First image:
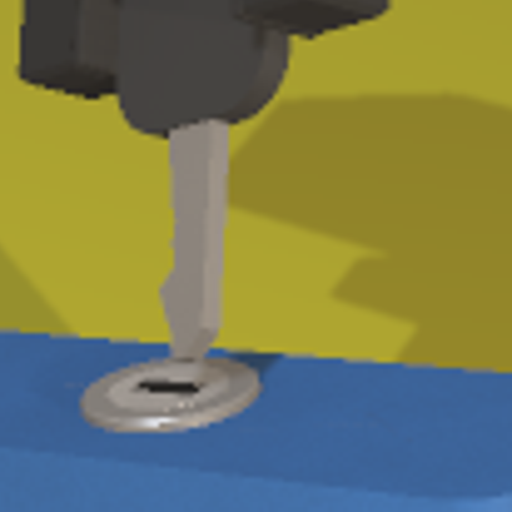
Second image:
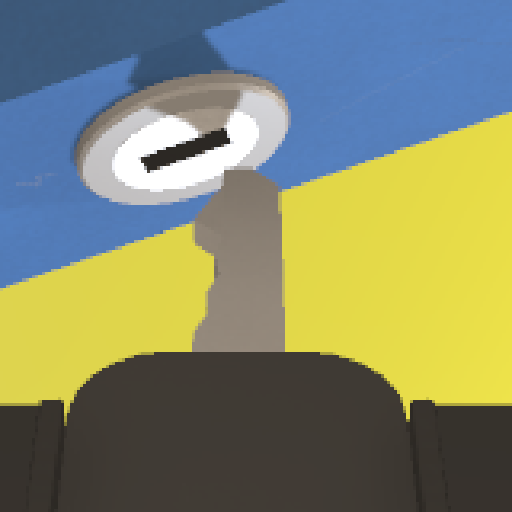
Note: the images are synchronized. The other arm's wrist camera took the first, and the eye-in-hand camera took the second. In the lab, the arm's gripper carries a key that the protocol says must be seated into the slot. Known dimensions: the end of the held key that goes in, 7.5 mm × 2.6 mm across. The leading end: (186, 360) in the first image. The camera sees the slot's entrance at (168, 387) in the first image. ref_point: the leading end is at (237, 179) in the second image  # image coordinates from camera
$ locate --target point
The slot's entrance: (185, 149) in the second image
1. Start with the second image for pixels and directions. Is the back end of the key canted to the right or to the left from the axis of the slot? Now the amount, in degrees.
Left, 10°
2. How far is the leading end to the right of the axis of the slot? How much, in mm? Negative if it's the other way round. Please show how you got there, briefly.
Leading end at (237, 179), slot at (185, 149)
Gap along the axis ≈ 4.0 mm
Pushed straight in, it lands at (225, 141)
Its miss has a component of 40.4 px to the right
Scale that way ≈ 11.05 px/mm
Offset = 40.4 / 11.05 = 3.7 mm
Answer: +3.7
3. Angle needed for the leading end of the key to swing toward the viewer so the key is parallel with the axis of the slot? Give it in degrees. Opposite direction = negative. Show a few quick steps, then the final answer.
If it were straight, the key would be seen about 63° from end-on
It's seen about 33° from end-on
Its back end leans 63 - 33 = 30° toward the viewer, so its leading end points away from the viewer
Answer: +30
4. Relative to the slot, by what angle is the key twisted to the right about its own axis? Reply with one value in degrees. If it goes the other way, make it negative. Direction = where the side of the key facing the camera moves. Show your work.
Across its leading end, its midline runs from (224, 179) to (249, 179)
Matched to the slot, that would run from (225, 182) to (249, 176)
So it's rolled about 16° to the right
Answer: +16
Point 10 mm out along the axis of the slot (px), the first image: (155, 304)
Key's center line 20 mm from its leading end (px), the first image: (195, 185)
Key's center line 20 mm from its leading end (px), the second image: (237, 316)
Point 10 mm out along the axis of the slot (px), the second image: (214, 246)
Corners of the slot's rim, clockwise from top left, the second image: (138, 157), (225, 126), (232, 142), (147, 172)
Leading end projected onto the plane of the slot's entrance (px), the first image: (191, 393)
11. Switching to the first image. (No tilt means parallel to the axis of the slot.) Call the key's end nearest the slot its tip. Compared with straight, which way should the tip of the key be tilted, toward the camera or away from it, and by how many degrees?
Away from the camera, 31°
